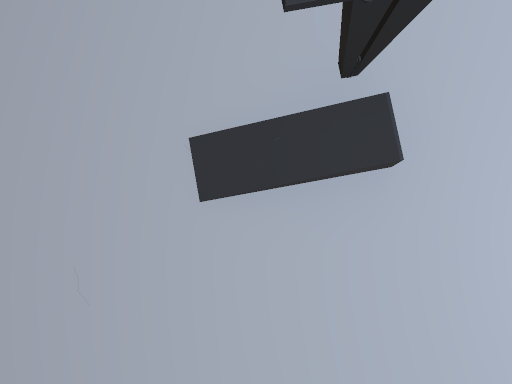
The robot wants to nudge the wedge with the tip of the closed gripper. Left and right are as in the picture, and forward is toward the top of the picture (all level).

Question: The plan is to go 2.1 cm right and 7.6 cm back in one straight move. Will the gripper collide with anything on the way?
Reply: Yes
